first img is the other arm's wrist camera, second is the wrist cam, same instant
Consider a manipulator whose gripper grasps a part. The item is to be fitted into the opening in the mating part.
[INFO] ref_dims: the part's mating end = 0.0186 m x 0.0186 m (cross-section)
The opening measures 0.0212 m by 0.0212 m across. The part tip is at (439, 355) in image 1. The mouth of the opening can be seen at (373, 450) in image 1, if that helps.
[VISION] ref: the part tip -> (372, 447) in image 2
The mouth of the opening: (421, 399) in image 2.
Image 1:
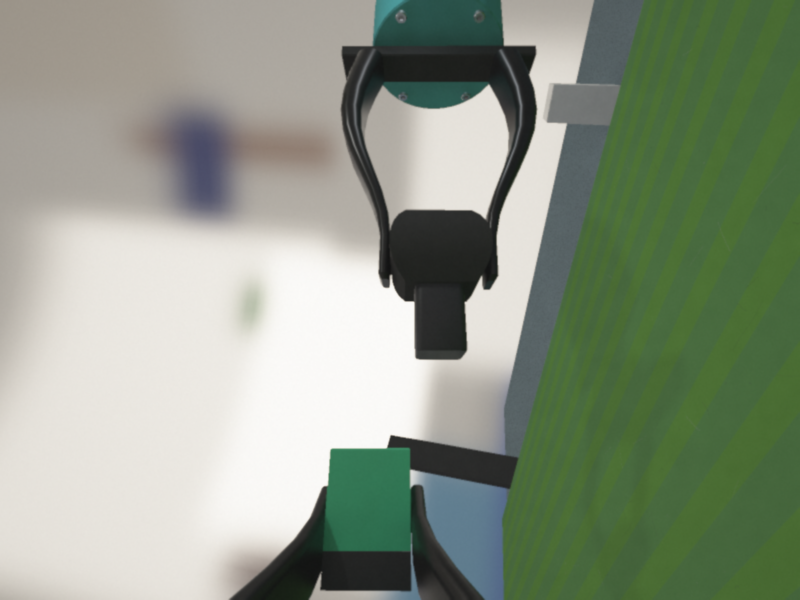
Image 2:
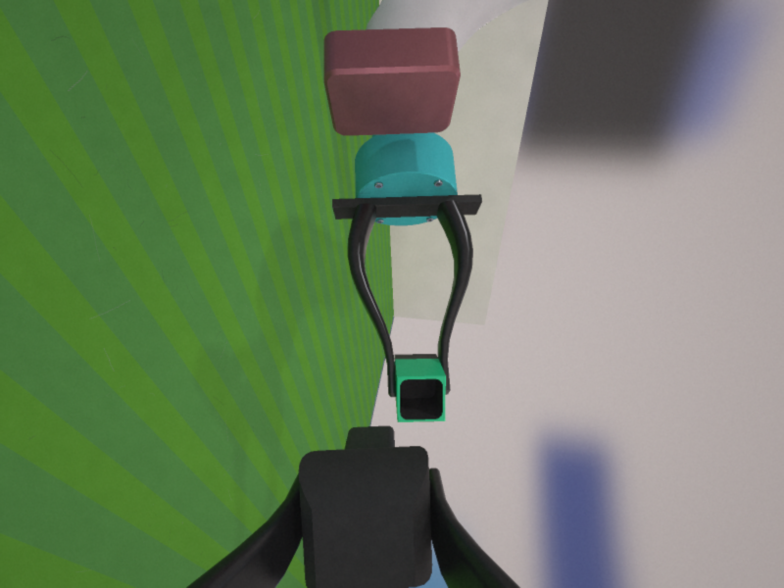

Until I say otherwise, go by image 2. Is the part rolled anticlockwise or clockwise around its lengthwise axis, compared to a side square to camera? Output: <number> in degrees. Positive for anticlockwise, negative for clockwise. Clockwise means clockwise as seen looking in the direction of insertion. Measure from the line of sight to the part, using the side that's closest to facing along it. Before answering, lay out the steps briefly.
Across its tip, its midline runs from (350, 448) to (393, 446)
Square to the camera, that would run from (350, 446) to (393, 449)
So it's rolled about 7° anticlockwise
Answer: +7
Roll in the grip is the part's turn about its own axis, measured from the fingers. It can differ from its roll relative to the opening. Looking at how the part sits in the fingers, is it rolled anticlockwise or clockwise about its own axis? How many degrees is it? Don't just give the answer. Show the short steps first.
Across its tip, its midline runs from (350, 448) to (393, 446)
Square in the fingers, that would run from (350, 448) to (393, 447)
So it's rolled about 2° anticlockwise
Answer: anticlockwise, 2°
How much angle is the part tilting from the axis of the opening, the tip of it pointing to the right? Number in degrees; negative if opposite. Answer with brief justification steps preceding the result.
Tip at (372, 447)
50 mm back along its center line: (365, 533)
If it were straight, that would be at (366, 548)
The difference has a component of 0.2 px to the left
At about 3.63 px/mm, that's 0.2 / 3.63 = 0.1 mm
Its rear end leans asin(0.1 / 50) = 0° that way
Answer: 0
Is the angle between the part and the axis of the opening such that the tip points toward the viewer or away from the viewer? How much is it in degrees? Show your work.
If it were straight, the part would be seen about 31° from end-on
It's seen about 26° from end-on
Its rear end leans 31 - 26 = 5° toward the viewer, so its tip points away from the viewer
Answer: away, 5°
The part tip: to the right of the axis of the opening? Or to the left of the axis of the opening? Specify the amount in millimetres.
left, 23.8 mm
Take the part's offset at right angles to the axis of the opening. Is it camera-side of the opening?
No.
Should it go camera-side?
Yes.
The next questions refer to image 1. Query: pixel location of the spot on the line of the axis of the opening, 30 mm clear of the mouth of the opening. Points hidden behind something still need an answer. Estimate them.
(375, 361)
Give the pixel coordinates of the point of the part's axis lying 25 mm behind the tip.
(438, 292)
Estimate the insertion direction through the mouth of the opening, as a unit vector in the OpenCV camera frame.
[0.00, 0.91, -0.42]
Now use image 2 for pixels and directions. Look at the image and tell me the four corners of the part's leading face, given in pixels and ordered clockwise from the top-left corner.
(349, 427), (392, 425), (394, 467), (351, 469)
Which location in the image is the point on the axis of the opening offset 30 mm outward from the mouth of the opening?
(428, 430)
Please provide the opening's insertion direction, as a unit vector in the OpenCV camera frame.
[-0.02, -0.16, 0.99]
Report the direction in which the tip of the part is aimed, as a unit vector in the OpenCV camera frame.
[-0.02, -0.07, 1.00]
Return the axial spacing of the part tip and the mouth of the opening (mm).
33.3 mm
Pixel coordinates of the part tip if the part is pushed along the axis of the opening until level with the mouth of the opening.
(373, 410)
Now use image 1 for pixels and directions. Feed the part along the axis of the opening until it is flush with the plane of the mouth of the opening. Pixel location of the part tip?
(444, 451)
